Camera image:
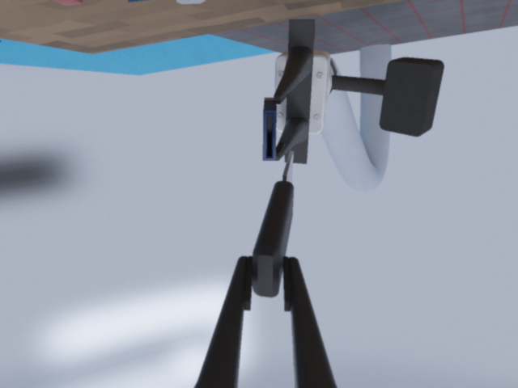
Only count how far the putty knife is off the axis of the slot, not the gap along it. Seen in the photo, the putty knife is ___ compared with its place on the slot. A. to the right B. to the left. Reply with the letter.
A

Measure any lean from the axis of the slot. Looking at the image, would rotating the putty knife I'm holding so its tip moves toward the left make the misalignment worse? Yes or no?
No

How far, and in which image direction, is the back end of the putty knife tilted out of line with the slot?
8° to the left

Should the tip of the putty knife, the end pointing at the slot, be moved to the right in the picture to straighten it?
No

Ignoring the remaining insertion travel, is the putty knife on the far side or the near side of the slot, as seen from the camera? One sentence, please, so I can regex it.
It is on the far side.
